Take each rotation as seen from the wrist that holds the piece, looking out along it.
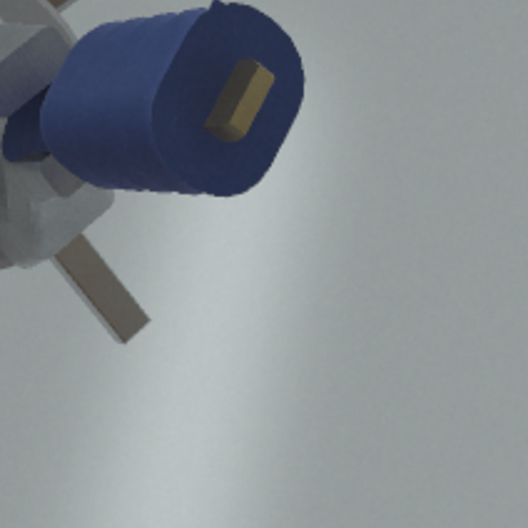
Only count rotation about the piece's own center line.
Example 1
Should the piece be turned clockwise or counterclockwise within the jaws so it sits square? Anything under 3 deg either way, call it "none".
Counterclockwise
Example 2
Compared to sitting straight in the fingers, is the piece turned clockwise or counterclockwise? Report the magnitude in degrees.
21 deg clockwise
